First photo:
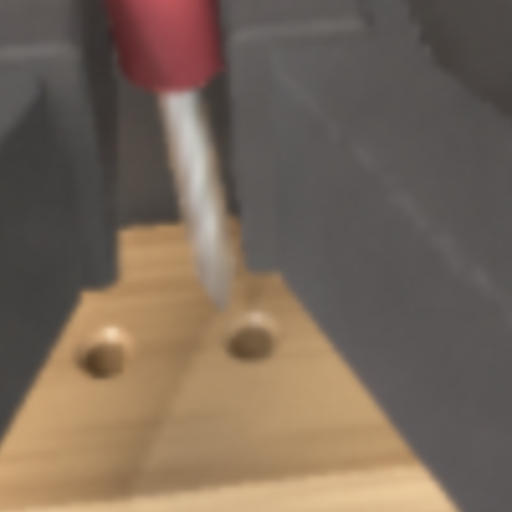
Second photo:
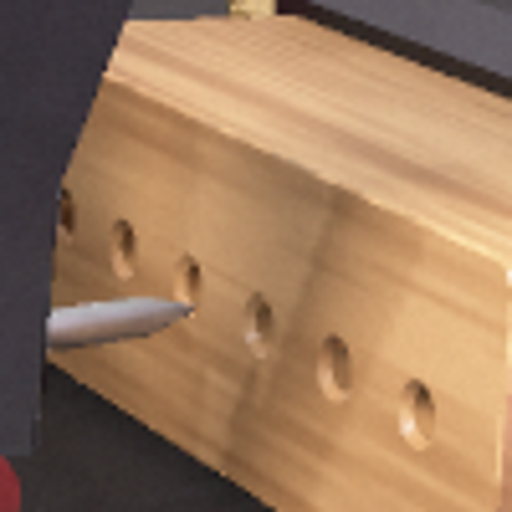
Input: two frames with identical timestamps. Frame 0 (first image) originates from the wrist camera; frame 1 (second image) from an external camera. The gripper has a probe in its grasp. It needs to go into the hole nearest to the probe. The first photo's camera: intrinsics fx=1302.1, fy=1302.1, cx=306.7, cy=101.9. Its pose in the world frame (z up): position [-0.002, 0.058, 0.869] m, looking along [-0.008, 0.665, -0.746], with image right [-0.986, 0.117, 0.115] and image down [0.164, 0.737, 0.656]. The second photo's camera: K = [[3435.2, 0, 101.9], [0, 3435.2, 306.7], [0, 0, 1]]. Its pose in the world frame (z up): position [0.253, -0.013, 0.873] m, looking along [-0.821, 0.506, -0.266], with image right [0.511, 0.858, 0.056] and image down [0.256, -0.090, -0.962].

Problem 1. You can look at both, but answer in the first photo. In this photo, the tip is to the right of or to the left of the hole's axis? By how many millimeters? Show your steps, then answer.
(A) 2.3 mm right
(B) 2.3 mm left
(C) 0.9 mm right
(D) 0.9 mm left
Tip at [223, 310], hole at [251, 336]
Gap along the axis ≈ 7.7 mm
Pushed straight in, it lands at [229, 363]
Its miss has a component of 24.9 px to the left
Scale that way ≈ 10.62 px/mm
Offset = 24.9 / 10.62 = 2.3 mm
=> B
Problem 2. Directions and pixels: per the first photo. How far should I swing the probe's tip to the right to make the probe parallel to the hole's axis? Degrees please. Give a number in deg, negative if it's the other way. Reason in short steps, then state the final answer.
Tip at [223, 310]
30 mm back along its center line: [170, 40]
If it were straight, that would be at [193, 50]
The difference has a component of 22.4 px to the left
At about 13.42 px/mm, that's 22.4 / 13.42 = 1.7 mm
Its rear end leans asin(1.7 / 30) = 3° that way, so its tip points to the right
=> -3
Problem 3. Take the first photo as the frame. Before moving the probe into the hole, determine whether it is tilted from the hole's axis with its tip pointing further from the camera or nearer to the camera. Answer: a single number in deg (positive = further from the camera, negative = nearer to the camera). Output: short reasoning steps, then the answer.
If it were straight, the probe would be seen about 40° from end-on
It's seen about 43° from end-on
Its rear end leans 43 - 40 = 3° further from the camera, so its tip points nearer to the camera
=> -3
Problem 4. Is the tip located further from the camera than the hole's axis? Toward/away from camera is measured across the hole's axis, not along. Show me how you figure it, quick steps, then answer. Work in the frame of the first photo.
The first photo: tip at [223, 310], hole at [251, 336]
The second photo: tip at [196, 308], hole at [258, 325]
Let g be the gap along the axis, d the offset away from the first photo's camera, and s the offset to the right in the first photo
s ≈ -2.3 mm
In the first photo it looks 2.6 mm out along the axis: 0.62 g + 0.78 d + 0.01 s = 2.6
In the second photo it looks 5.3 mm out along the axis: 0.88 g + 0.14 d + 0.45 s = 5.3
Solving: g = 7.6 mm, d = -2.7 mm
=> No
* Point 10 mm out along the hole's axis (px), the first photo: [245, 266]
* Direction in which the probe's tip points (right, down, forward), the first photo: [0.09, 0.78, 0.62]
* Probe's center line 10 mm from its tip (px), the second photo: [97, 323]
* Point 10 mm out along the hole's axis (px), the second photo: [159, 333]
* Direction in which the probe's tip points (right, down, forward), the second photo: [0.87, -0.13, 0.47]
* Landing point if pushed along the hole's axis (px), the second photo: [273, 302]
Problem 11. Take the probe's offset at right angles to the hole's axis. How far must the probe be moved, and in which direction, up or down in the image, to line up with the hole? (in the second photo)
2.0 mm down
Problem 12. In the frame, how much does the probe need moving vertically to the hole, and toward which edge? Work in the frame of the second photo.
2.0 mm, toward the bottom edge
